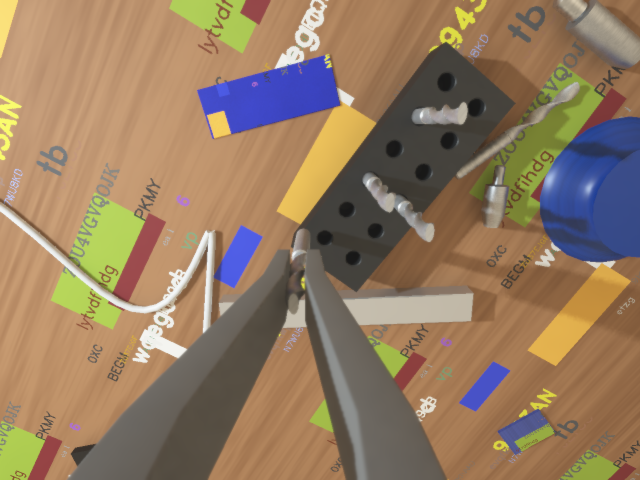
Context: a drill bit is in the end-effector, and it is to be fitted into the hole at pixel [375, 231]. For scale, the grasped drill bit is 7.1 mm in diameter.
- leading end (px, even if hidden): (303, 235)
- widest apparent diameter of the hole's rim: 15 px
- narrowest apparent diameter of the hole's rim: 14 px
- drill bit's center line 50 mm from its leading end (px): (297, 274)
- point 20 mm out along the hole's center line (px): (381, 242)
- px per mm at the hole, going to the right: 1.9
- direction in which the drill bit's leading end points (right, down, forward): [0.00, -0.29, 0.96]
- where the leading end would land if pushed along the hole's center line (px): (304, 229)
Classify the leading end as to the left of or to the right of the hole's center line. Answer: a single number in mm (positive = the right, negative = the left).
-36.0
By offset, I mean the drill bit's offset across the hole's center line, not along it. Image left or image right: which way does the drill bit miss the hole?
Image left
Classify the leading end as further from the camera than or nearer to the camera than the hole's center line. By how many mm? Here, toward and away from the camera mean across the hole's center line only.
nearer, 7.9 mm
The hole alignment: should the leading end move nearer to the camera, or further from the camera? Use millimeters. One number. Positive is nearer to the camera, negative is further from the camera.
-7.9
